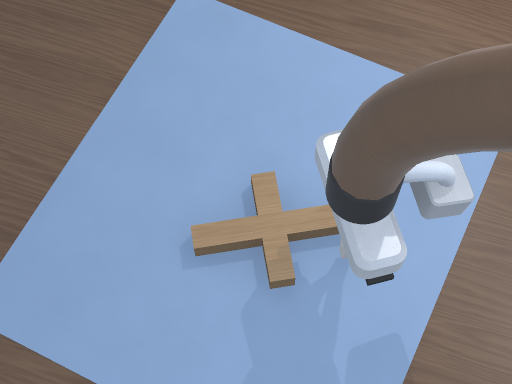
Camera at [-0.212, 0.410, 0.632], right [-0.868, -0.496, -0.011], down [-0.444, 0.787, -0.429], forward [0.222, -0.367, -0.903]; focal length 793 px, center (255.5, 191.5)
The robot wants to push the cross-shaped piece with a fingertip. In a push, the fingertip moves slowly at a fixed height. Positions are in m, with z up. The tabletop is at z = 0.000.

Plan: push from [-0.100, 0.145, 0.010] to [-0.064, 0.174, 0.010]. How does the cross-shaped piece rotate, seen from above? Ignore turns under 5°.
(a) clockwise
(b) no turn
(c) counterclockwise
c
